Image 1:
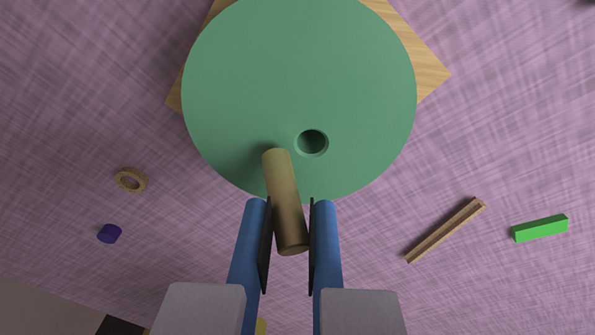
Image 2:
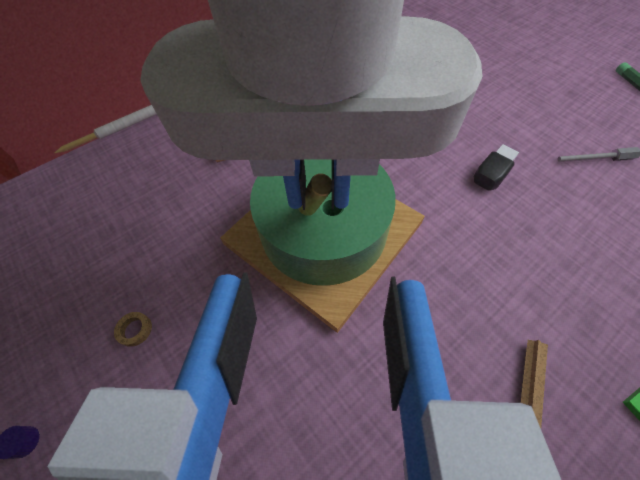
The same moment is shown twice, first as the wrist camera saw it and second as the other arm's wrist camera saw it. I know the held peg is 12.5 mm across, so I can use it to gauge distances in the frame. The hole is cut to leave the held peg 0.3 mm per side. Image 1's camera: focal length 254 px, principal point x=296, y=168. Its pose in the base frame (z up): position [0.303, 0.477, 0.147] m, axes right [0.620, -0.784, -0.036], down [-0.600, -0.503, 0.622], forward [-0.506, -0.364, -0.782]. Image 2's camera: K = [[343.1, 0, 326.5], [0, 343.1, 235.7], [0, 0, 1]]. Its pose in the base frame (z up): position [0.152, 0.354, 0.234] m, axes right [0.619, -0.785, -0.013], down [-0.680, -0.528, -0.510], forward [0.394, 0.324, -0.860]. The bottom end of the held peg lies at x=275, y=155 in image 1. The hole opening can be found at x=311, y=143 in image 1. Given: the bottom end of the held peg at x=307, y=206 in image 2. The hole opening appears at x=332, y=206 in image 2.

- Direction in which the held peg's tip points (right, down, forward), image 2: [-0.23, 0.19, 0.95]
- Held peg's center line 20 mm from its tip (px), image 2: x=313, y=197
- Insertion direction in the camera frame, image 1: [0.04, -0.62, 0.78]
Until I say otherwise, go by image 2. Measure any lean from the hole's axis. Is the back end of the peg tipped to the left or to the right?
right
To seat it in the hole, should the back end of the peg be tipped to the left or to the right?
left
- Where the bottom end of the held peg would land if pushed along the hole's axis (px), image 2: x=307, y=210
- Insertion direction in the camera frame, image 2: [0.01, 0.51, 0.86]
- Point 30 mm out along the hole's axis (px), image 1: x=311, y=189
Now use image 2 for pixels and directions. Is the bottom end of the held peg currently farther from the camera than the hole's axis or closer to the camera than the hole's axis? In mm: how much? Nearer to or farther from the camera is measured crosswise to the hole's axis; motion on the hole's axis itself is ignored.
2.4 mm closer
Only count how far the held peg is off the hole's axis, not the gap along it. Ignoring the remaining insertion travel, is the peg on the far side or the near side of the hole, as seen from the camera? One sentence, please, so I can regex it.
It is on the near side.
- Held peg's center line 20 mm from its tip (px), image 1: x=283, y=194
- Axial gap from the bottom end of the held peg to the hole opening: 4.8 mm
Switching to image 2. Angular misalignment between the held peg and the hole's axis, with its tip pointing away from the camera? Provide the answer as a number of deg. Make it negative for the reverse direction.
20
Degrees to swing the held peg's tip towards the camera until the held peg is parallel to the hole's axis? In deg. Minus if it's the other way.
20
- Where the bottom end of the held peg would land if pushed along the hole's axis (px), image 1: x=276, y=149
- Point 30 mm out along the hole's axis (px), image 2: x=332, y=176
